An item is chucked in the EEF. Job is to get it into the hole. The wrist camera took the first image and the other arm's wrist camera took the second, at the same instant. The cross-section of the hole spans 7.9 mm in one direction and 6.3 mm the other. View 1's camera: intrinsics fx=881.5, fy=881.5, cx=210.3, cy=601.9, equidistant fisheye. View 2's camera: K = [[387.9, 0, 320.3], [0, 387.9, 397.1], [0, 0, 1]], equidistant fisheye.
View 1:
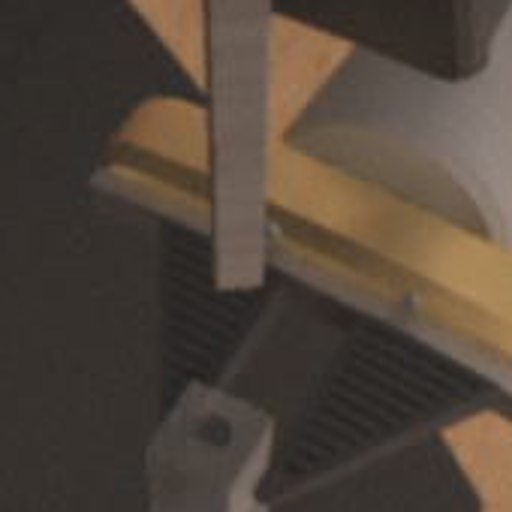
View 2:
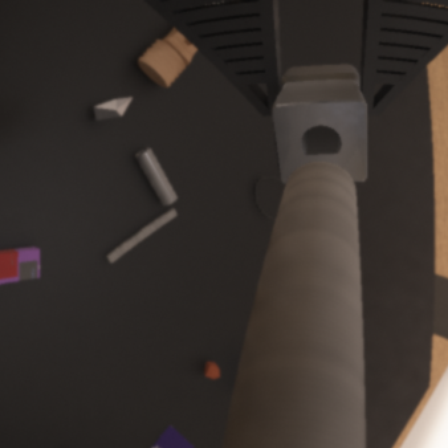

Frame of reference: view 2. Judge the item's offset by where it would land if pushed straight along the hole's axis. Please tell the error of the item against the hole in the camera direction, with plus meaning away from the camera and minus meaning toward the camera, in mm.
-7.0 mm
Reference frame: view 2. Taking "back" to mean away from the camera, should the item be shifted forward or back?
back
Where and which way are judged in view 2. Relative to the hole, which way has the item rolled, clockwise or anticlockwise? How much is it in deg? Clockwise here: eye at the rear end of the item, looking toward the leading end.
34.3 degrees anticlockwise
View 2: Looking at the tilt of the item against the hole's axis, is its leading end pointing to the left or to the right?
Right
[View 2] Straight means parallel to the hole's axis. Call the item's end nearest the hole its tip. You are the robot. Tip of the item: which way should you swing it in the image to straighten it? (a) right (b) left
b
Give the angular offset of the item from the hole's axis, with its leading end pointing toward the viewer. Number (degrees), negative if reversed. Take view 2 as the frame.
-0.2
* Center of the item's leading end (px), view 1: [237, 277]
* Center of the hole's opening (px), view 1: [210, 433]
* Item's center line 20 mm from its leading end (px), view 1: [237, 180]
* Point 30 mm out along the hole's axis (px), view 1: [211, 338]
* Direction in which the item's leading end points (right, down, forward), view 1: [0.02, 0.33, 0.94]
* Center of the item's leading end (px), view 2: [320, 193]
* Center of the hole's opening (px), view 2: [321, 143]
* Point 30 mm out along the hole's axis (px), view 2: [319, 214]
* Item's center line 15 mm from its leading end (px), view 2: [310, 278]
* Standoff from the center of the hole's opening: 37.9 mm
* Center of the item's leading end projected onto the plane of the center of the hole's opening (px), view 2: [322, 111]
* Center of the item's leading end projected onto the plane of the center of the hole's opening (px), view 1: [231, 406]
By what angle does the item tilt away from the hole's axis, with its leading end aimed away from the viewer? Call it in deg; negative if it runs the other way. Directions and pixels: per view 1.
-1.3
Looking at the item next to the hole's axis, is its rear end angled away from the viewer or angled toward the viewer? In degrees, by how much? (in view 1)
1.3 degrees away
